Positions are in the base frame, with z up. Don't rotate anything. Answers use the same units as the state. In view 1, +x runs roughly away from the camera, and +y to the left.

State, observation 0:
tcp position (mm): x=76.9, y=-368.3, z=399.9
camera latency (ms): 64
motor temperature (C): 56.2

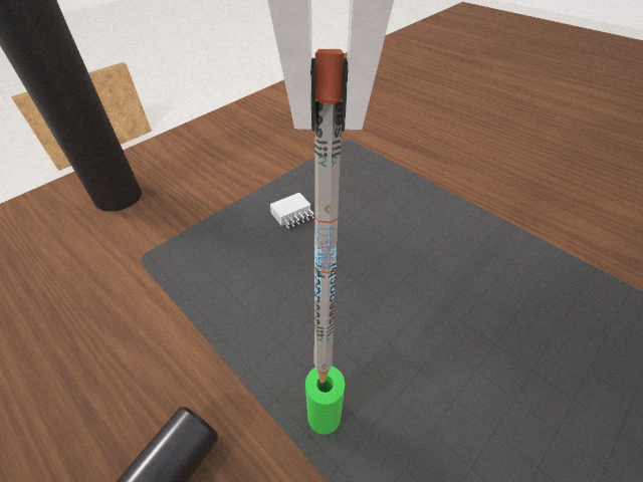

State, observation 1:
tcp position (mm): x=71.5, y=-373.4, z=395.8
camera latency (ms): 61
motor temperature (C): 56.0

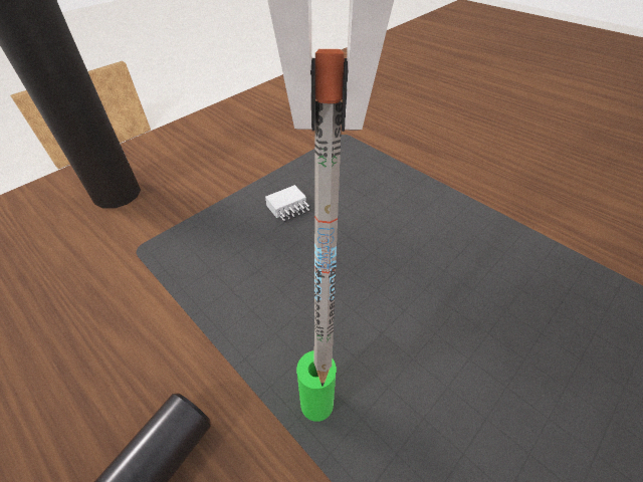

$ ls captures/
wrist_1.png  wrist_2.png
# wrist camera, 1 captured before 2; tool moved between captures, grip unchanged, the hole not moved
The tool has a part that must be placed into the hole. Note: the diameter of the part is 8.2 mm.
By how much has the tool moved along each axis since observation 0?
x=-5.4, y=-5.1, z=-4.1
